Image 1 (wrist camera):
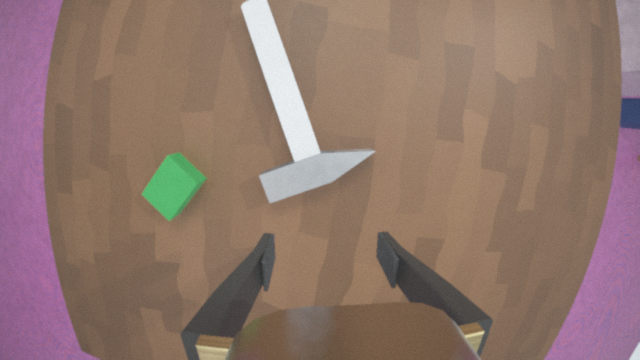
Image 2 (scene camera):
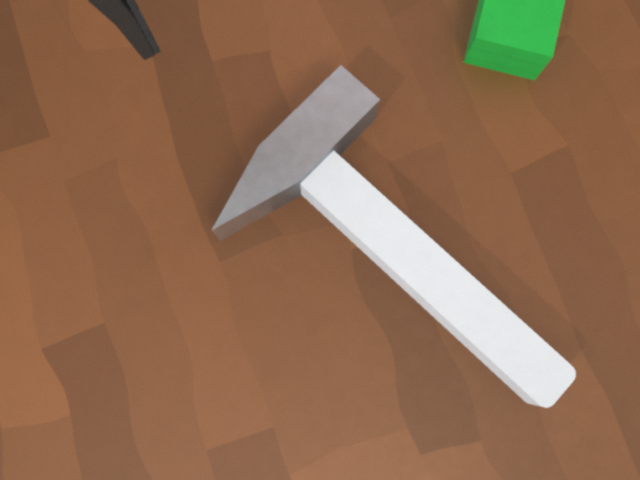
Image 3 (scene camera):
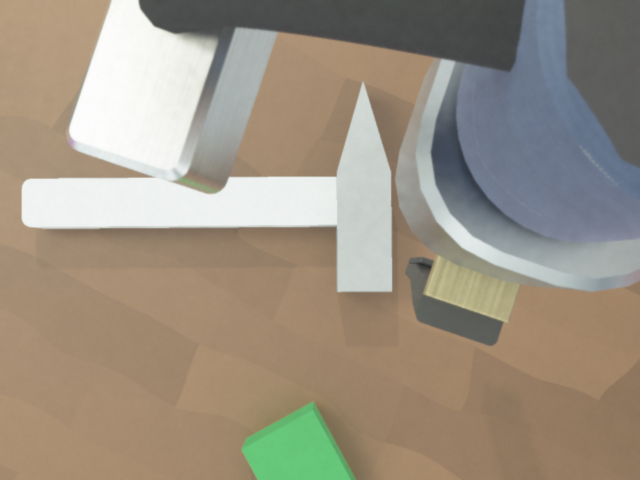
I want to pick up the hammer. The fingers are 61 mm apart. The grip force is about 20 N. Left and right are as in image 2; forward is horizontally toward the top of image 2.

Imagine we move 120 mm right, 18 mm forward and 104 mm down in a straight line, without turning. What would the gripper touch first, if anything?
The block
